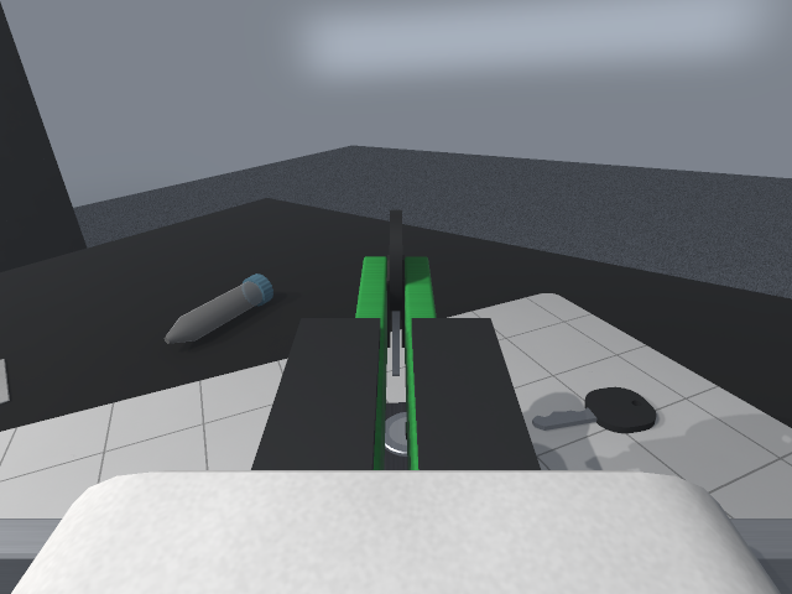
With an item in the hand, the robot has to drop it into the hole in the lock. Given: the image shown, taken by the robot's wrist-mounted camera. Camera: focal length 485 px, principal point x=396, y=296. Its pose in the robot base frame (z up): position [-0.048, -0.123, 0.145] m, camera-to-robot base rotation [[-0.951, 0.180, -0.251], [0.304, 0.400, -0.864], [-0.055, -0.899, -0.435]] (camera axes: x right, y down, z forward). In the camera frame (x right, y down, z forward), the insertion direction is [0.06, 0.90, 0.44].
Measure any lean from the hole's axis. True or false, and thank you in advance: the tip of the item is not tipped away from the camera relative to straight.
False
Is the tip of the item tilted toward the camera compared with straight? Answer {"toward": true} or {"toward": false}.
{"toward": false}
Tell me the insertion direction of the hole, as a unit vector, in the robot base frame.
[0.00, 0.00, -1.00]
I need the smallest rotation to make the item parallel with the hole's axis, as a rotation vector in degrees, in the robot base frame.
[4, 2, 0]
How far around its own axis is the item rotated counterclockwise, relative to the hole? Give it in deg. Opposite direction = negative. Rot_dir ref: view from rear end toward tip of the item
0.0
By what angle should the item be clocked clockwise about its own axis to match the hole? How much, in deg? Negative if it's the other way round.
0.0
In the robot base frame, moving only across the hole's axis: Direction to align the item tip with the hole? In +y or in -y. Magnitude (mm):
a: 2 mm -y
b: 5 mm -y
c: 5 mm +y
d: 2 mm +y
d
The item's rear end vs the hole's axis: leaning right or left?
right
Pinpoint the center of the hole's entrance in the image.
x=409, y=430
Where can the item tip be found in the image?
x=395, y=373
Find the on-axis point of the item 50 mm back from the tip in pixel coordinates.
x=395, y=227
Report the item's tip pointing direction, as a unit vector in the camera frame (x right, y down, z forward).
[0.00, 0.88, 0.48]
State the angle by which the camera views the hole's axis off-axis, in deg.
48.7°
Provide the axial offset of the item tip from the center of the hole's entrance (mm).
23 mm
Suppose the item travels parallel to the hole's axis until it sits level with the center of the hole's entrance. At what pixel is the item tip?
x=399, y=429
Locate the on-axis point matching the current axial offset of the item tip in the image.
x=406, y=374
